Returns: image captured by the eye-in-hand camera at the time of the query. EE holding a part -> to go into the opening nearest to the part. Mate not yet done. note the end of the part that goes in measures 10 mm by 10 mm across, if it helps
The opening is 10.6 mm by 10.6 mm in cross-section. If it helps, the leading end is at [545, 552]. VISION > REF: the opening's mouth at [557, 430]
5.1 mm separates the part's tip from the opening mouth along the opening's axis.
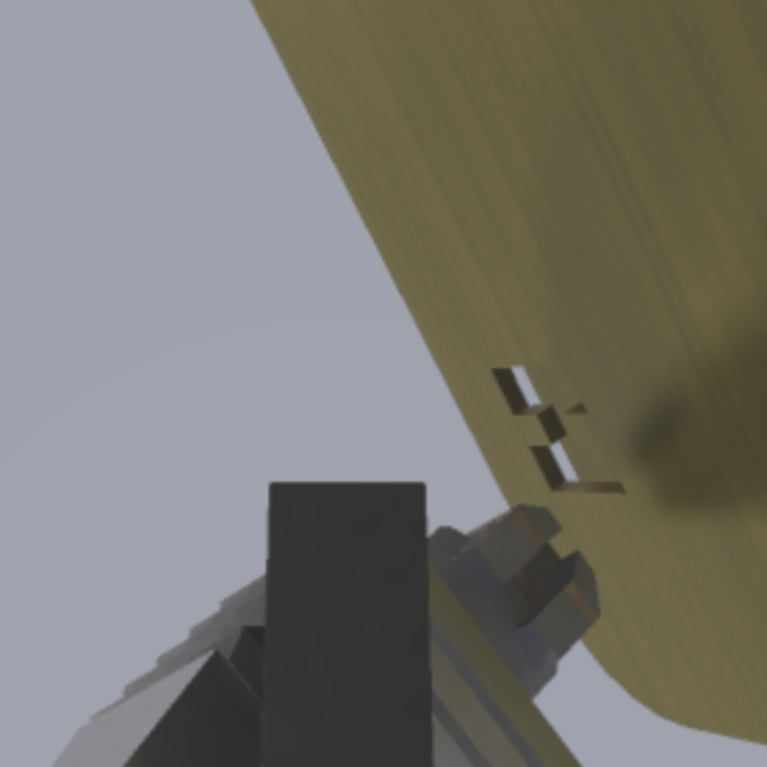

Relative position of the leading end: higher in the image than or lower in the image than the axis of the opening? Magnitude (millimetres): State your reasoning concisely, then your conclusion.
Leading end at [545, 552], opening at [557, 430]
Gap along the axis ≈ 5.1 mm
Pushed straight in, it lands at [597, 516]
Its miss has a component of 93.2 px down in the image
Scale that way ≈ 13.55 px/mm
Offset = 93.2 / 13.55 = 6.9 mm
Answer: Lower, 6.9 mm
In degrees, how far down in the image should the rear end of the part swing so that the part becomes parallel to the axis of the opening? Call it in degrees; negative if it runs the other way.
-7
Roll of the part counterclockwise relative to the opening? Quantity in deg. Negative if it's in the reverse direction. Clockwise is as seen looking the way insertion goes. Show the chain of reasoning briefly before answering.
Across its leading end, its midline runs from [522, 521] to [568, 584]
Matched to the opening, that would run from [528, 519] to [562, 585]
So it's rolled about 12° counterclockwise
Answer: 12
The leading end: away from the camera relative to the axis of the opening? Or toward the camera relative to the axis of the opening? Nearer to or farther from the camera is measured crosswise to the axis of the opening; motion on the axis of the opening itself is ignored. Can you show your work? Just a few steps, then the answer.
Leading end at [545, 552], opening at [557, 430]
Gap along the axis ≈ 5.1 mm
Pushed straight in, it lands at [597, 516]
Its miss has a component of 15.9 px away from the camera
Scale that way ≈ 6.04 px/mm
Offset = 15.9 / 6.04 = 2.6 mm
Answer: Away
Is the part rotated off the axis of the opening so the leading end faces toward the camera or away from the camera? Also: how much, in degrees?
Away, 20°
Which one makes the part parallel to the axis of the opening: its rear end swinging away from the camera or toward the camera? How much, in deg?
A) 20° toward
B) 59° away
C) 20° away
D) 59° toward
C
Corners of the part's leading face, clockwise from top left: [498, 534], [547, 507], [594, 571], [543, 596]
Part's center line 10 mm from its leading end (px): [473, 626]
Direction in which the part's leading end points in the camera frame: [0.57, -0.60, 0.56]
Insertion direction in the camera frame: [0.78, -0.57, 0.26]
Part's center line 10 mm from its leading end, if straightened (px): [442, 626]
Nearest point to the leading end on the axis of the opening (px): [504, 466]
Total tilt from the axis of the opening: 21°
